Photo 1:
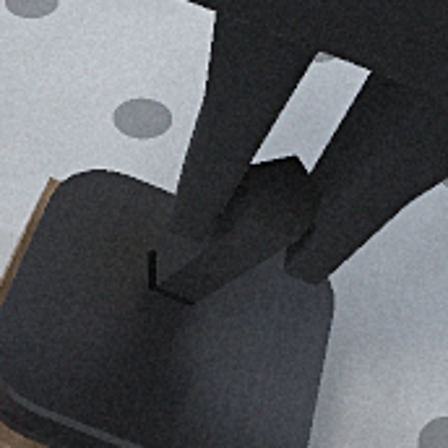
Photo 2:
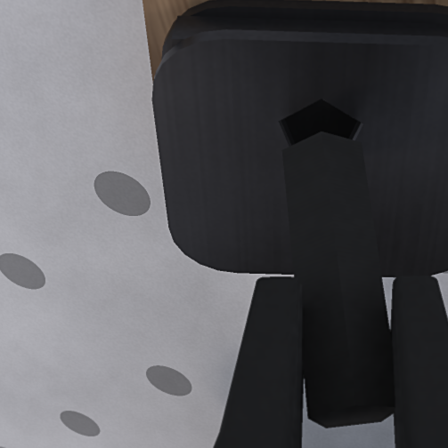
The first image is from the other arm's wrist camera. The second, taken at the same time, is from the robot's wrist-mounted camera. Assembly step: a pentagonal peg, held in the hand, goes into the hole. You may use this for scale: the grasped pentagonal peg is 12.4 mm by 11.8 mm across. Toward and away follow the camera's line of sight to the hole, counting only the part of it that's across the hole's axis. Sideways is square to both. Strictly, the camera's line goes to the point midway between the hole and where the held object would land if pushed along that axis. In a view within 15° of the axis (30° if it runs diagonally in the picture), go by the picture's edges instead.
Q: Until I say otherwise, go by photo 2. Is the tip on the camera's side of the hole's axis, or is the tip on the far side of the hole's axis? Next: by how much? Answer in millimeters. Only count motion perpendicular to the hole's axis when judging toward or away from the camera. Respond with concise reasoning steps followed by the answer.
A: Photo 2: tip at (321, 152), hole at (320, 132)
Photo 1: tip at (185, 267), hole at (178, 274)
Let g be the gap along the axis, d the offset away from photo 2's camera, and s the offset to the right in photo 2
s ≈ 0.3 mm
In photo 2 it looks 3.1 mm out along the axis: 0.65 g + 0.76 d = 3.1
In photo 1 it looks 1.6 mm out along the axis: 0.63 g - 0.77 d + 0.12 s = 1.6
Solving: g = 3.7 mm, d = 1.0 mm
Answer: far side, 1.0 mm

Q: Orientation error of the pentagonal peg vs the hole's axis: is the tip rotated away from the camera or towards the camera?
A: towards

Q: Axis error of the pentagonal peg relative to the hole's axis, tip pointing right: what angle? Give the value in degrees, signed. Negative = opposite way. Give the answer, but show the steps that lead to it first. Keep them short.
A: Tip at (321, 152)
30 mm back along its center line: (344, 338)
If it were straight, that would be at (318, 305)
The difference has a component of 28.1 px right
At about 7.4 px/mm, that's 28.1 / 7.4 = 3.8 mm
Its back end leans asin(3.8 / 30) = 7° that way, so its tip points left
Answer: -7

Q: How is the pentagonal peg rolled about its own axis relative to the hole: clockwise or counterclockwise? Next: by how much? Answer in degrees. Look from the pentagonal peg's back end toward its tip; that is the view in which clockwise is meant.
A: counterclockwise, 3 deg
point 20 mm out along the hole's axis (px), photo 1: (216, 206)
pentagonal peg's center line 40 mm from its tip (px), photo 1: (282, 196)
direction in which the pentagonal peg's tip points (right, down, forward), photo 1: [-0.28, 0.23, 0.93]
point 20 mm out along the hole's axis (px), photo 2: (318, 224)
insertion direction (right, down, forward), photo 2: [0.01, -0.65, 0.76]
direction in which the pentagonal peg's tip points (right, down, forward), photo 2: [-0.11, -0.85, 0.51]
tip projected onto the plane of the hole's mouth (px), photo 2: (322, 137)
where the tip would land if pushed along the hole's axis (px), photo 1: (179, 278)
